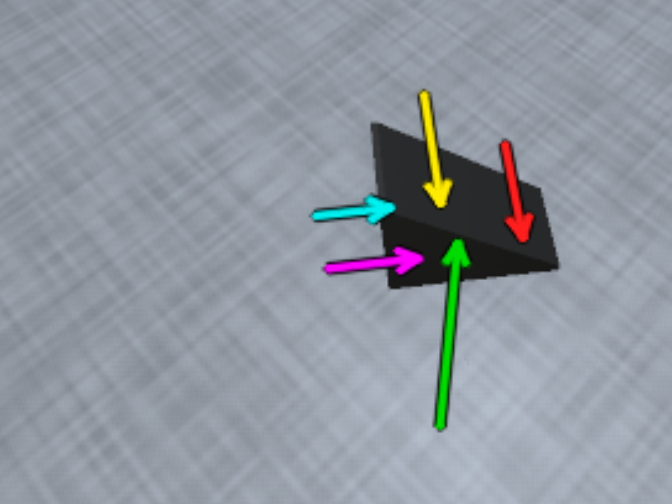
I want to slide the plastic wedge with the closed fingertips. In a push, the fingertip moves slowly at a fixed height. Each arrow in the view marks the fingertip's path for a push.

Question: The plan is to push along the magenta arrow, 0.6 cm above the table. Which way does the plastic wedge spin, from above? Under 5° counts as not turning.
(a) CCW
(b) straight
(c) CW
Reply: a
